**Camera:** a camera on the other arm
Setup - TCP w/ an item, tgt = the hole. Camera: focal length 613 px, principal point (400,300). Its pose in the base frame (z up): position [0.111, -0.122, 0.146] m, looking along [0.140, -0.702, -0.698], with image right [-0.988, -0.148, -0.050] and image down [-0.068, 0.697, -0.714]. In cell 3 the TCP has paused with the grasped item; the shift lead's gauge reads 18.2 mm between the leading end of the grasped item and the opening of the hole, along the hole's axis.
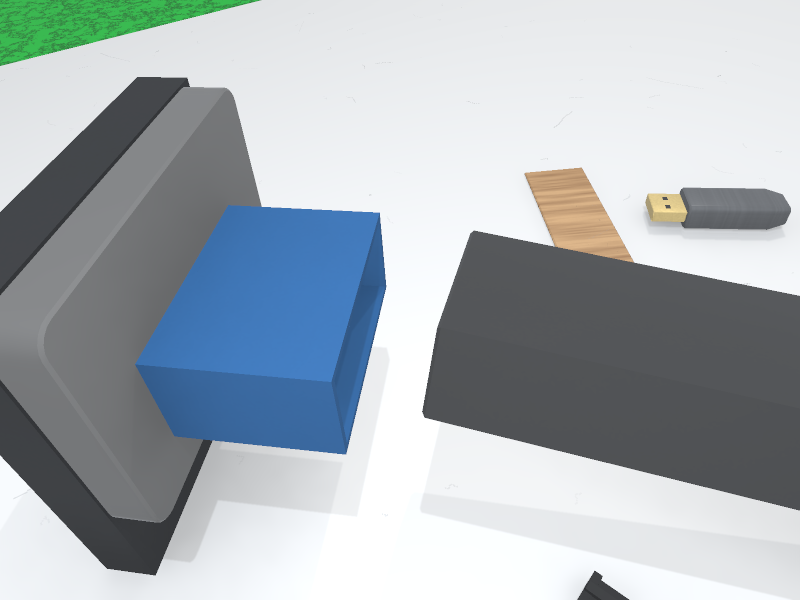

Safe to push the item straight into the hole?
No. Swing the item's back end 8 degrees toward the top of the picture, pivoting on its tip. Roll it 17 degrees anticlockwise, as seen from its back end. Move the item 4.0 mm toward the bottom of the picture and 3.2 mm away from the viewer. Then push it straight in.
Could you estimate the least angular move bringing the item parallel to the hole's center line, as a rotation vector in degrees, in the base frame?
[0, 6, 6]
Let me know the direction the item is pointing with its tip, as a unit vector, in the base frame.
[0.99, -0.10, 0.10]
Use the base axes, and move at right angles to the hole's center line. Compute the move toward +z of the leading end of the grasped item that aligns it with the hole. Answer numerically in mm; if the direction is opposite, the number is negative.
-5.1
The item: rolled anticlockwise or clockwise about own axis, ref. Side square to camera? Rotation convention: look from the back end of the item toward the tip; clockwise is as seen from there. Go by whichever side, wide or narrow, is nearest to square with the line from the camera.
Anticlockwise
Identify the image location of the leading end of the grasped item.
(448,312)
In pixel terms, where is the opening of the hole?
(364,325)
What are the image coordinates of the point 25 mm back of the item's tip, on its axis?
(570,339)
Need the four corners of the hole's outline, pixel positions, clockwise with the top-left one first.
(379,222), (384,286), (347,443), (334,380)
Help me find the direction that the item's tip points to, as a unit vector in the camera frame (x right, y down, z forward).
[-0.97, -0.21, 0.14]
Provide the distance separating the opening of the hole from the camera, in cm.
13.3 cm
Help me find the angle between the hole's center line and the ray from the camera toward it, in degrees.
79
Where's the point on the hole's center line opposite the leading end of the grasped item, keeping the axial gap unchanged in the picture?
(448,331)
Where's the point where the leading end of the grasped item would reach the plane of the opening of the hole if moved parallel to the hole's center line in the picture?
(362,306)
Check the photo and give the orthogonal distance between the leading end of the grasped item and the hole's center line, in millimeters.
5.1
